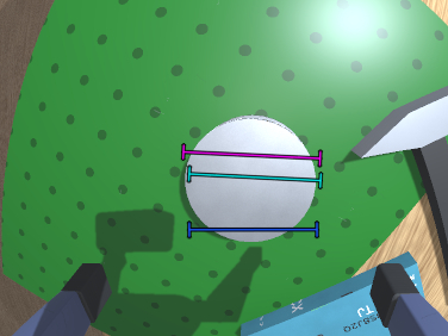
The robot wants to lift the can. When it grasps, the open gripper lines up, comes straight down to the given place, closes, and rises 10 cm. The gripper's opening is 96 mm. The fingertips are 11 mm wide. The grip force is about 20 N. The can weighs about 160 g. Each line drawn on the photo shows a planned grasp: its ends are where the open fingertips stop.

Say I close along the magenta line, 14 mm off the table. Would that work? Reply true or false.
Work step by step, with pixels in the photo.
Open fingertips: (183, 152) and (320, 158)
Way in: clear.
The fingers overlap it by 21 mm from their tips.
Width at the pads: 81 mm
Once gripped, the pads press on it about 15° from head-on.
Weight: about 160 g
Center of mass: (250, 177), 17 mm horizontally from the middle of where it's gripped
The pads can hold that.
Answer: true
